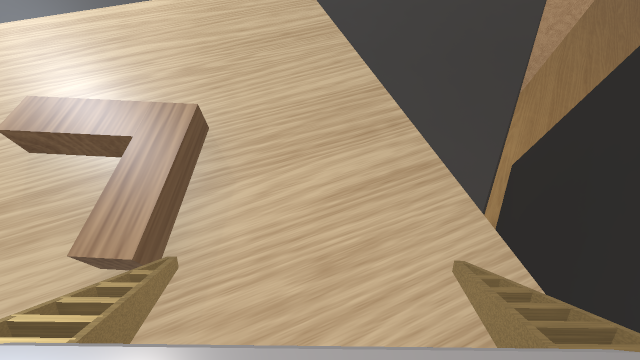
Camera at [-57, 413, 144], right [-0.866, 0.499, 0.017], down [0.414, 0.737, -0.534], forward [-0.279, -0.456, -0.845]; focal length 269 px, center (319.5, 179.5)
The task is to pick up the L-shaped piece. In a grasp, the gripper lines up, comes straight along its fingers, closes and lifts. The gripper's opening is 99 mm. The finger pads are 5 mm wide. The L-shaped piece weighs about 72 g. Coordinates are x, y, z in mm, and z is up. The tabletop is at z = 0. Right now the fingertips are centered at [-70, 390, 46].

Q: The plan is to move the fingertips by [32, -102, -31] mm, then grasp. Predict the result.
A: It's held firmly, and lifts cleanly.

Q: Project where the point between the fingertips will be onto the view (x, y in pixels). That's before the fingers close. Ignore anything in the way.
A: [184, 154]

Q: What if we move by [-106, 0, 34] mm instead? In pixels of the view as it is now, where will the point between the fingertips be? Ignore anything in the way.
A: [569, 93]

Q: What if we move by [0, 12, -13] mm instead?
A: [332, 302]
